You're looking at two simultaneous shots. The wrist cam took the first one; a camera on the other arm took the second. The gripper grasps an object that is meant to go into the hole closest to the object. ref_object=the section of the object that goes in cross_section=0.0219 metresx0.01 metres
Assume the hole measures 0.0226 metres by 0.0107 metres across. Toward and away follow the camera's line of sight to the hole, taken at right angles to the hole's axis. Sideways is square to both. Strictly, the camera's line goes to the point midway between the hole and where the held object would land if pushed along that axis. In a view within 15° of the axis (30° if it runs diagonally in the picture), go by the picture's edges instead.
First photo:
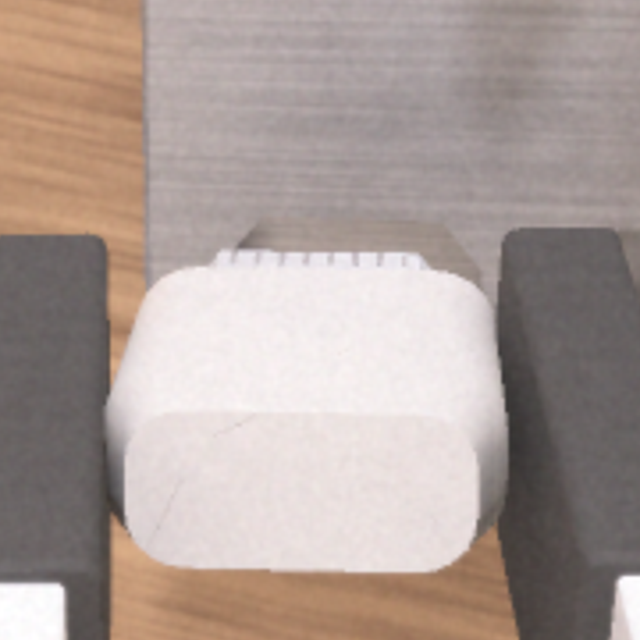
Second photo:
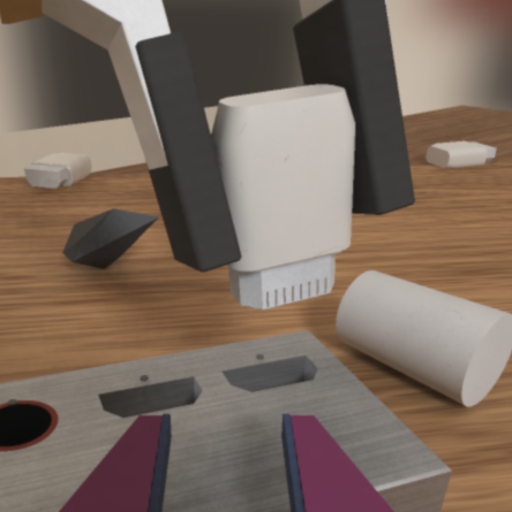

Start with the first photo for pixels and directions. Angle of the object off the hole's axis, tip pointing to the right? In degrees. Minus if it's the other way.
-5.1

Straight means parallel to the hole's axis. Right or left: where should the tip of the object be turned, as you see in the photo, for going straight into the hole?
right

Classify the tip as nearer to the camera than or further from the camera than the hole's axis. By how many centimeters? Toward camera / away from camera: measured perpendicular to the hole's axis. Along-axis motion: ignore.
Nearer, 0.33 cm
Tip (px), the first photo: [319, 312]
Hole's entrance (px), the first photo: [351, 278]
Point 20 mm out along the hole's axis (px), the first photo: [323, 345]
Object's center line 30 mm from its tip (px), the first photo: [305, 443]
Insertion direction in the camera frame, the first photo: [0.17, -0.29, 0.94]
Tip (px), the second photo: [286, 292]
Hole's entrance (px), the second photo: [273, 374]
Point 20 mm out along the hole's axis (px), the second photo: [278, 297]
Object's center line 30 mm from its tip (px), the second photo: [283, 147]
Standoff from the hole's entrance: 2.29 cm
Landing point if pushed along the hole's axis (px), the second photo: [280, 382]
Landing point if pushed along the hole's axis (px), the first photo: [351, 238]

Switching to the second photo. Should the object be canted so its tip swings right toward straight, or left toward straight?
Left
